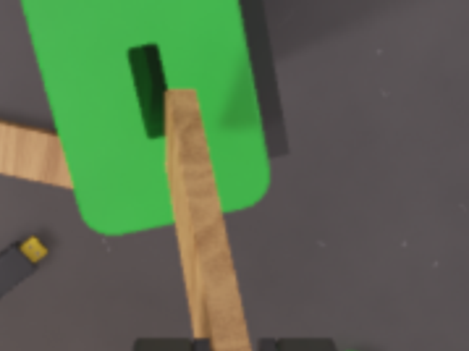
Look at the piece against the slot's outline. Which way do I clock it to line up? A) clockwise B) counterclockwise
B
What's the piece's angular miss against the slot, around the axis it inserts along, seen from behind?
12 degrees clockwise
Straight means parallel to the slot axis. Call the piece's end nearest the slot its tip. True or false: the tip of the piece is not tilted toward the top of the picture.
False
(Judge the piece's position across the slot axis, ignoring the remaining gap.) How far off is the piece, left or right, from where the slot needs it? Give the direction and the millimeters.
5.4 mm right
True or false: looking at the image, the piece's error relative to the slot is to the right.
True
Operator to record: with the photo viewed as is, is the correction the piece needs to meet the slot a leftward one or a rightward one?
Leftward
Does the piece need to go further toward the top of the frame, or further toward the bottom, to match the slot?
Further toward the top
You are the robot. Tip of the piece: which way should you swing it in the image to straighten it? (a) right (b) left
a
